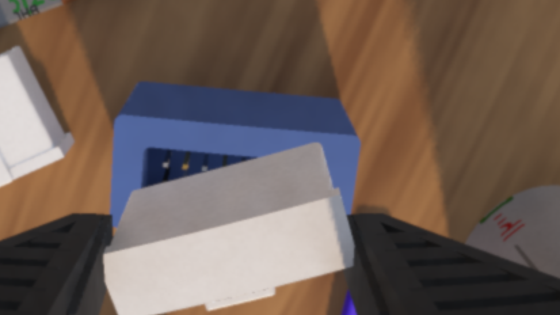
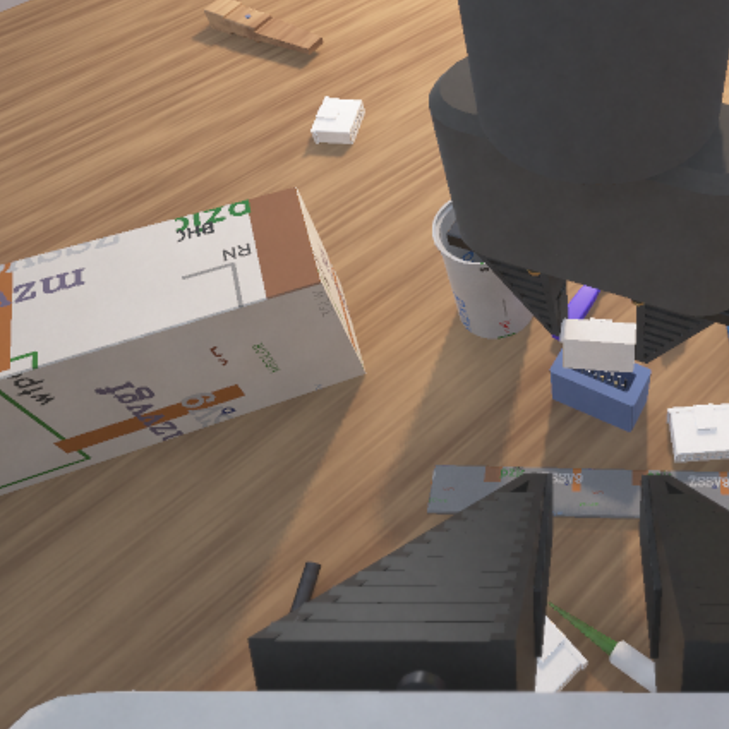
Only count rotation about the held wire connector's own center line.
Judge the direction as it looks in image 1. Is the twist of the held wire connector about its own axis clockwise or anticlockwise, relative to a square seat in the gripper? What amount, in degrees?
anticlockwise, 17°
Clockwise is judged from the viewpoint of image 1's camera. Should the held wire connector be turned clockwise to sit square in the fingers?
yes
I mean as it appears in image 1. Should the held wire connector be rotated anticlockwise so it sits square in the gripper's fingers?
no
